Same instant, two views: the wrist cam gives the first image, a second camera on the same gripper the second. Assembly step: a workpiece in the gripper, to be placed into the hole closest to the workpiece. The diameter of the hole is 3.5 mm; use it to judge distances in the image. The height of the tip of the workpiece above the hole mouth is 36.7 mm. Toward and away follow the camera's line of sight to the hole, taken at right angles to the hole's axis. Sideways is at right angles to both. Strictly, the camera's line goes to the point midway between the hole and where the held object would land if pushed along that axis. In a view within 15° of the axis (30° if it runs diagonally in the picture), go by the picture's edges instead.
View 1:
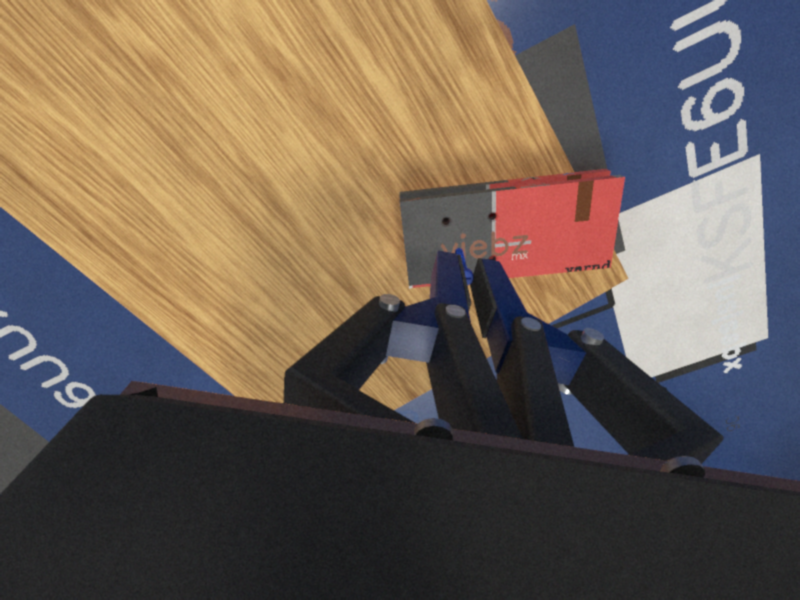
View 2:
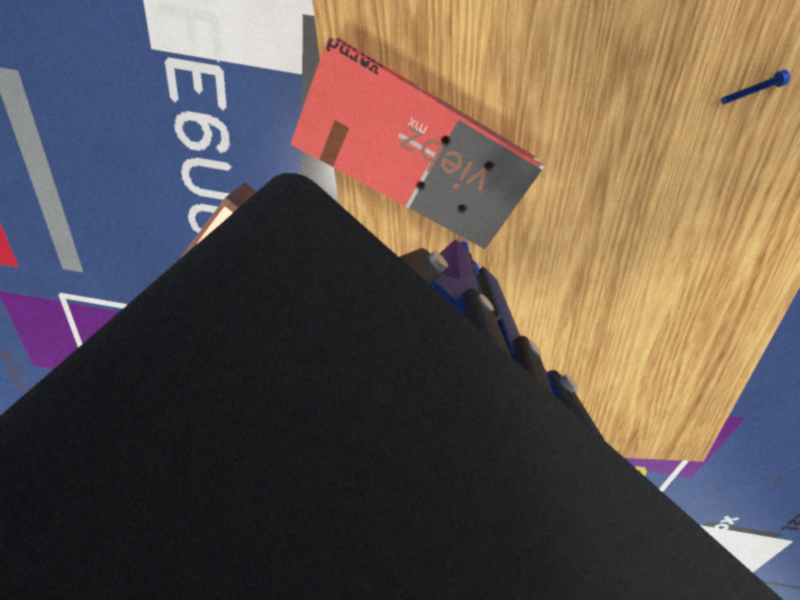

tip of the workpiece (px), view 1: (458, 251)
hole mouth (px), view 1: (446, 221)
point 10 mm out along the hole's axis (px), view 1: (448, 229)
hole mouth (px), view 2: (461, 208)
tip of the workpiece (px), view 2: (463, 244)
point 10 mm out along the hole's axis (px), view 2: (462, 217)
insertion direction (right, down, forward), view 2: [0.09, -0.53, 0.84]
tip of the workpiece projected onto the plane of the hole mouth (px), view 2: (460, 209)
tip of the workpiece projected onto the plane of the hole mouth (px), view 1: (447, 220)
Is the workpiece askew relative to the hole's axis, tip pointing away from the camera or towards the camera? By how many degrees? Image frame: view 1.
Hard to tell from this view: probably between 37° towards and 23° away. I'd look again from closer, or from another side.
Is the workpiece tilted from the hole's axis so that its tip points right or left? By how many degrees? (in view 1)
Can't tell exactly from this view: probably between 37° left and 22° right. A closer look or another angle would help.
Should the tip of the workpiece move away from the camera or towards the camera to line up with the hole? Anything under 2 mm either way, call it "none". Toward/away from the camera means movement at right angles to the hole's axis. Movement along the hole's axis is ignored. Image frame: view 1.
none
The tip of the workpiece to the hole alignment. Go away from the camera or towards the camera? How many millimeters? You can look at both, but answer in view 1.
0 mm
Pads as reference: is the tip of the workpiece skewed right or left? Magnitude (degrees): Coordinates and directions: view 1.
Unclear from this view: probably between 14° left and 35° right. A closer look or another angle would help.
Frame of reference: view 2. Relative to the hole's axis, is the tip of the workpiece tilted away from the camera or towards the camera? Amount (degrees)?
Unclear from this view: probably between 45° towards and 16° away. A closer look or another angle would help.
